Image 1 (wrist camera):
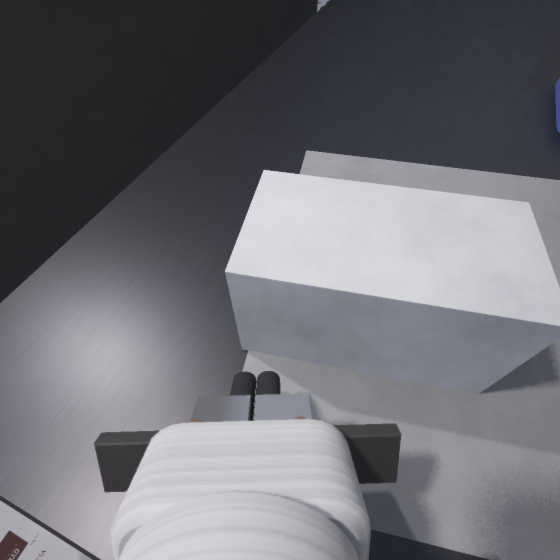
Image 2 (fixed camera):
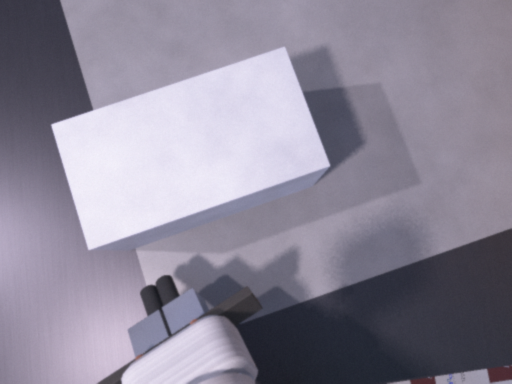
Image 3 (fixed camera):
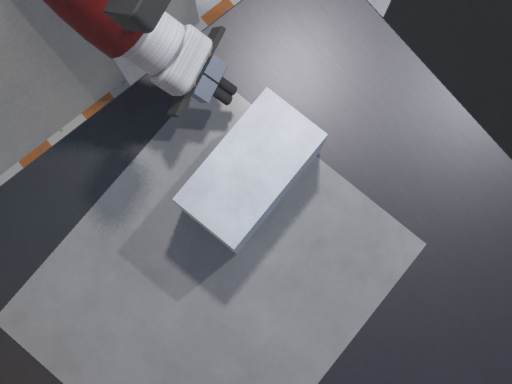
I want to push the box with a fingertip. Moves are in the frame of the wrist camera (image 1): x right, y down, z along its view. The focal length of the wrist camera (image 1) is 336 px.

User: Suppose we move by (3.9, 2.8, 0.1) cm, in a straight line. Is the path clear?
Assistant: Yes

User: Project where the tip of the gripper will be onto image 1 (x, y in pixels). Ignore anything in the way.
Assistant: (338, 435)

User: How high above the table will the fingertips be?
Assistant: 2.0 cm

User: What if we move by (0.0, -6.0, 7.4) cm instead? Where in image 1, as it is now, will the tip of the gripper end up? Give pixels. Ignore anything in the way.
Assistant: (264, 262)

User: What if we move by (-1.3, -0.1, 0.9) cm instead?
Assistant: (232, 371)
